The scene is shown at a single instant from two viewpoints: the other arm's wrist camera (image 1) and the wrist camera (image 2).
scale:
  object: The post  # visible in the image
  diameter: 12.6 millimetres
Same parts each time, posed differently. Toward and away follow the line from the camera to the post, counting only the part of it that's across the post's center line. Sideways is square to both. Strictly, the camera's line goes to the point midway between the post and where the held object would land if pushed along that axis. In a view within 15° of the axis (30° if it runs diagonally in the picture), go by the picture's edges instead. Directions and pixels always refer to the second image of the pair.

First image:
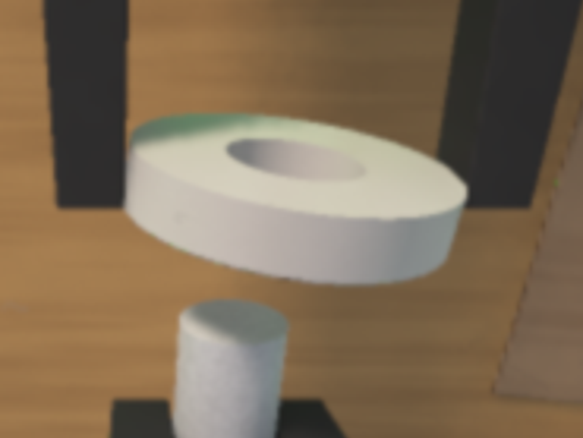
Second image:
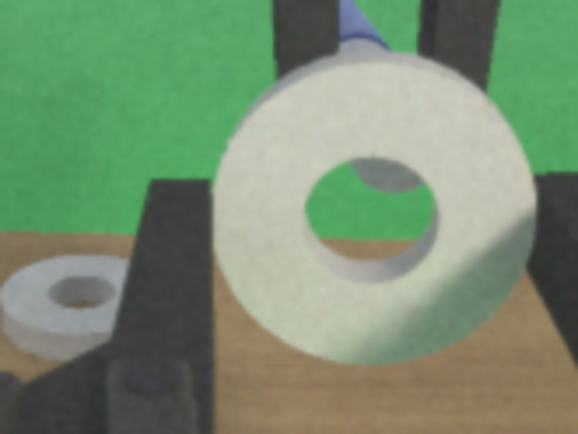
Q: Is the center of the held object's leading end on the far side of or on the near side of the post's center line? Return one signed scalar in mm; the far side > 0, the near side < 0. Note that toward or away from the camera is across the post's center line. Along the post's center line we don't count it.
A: 1

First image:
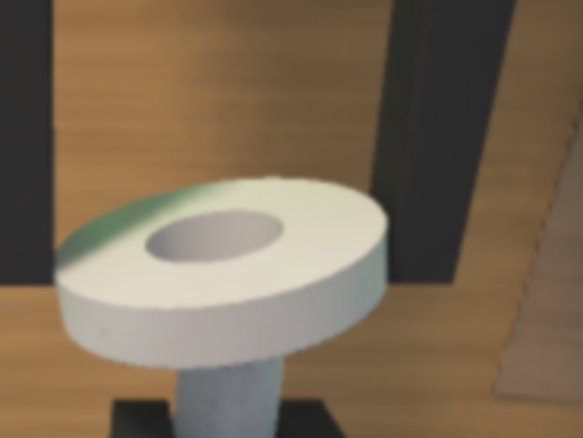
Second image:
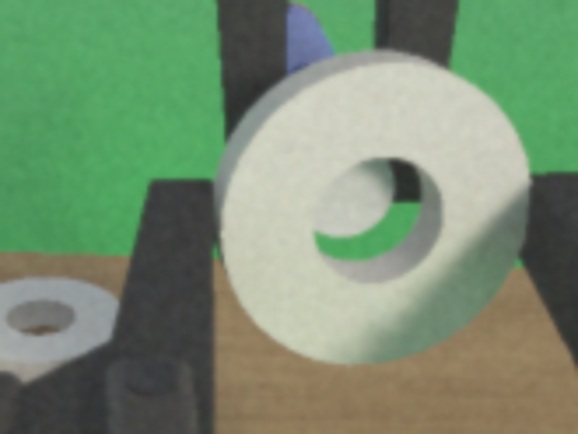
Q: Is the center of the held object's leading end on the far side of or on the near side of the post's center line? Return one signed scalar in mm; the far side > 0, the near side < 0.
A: 1
